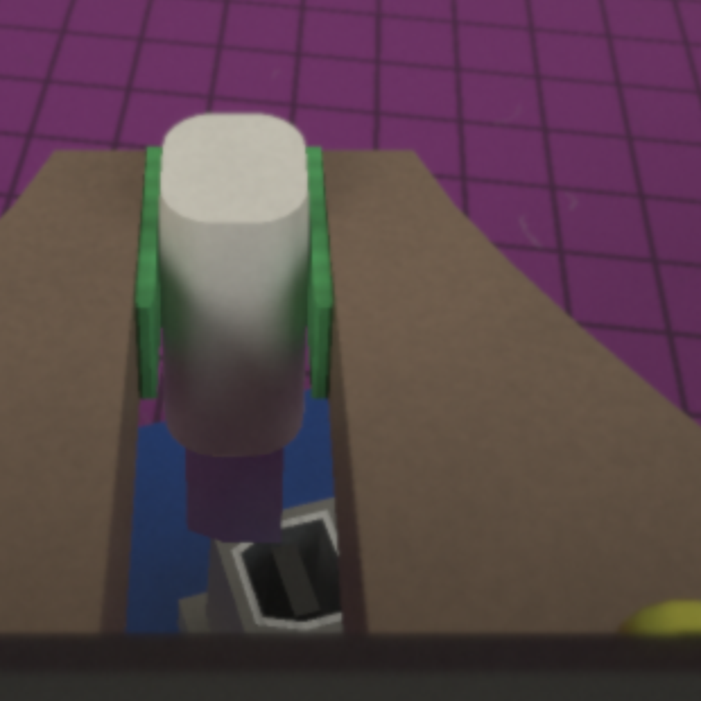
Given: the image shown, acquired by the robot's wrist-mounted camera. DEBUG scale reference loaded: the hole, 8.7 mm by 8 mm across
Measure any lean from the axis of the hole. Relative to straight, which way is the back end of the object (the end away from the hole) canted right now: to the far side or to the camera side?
Far side
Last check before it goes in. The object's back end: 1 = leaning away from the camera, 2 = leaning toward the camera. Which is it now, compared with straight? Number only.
1
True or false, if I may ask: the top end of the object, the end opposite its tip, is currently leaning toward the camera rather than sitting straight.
False
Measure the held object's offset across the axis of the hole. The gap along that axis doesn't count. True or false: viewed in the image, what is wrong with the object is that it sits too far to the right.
False
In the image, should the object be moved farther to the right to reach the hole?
Yes
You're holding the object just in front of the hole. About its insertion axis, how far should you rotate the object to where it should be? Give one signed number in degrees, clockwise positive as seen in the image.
-17°
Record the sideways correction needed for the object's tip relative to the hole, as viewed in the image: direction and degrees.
Left, 3°
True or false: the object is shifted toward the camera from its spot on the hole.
True
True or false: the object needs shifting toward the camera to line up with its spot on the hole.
False
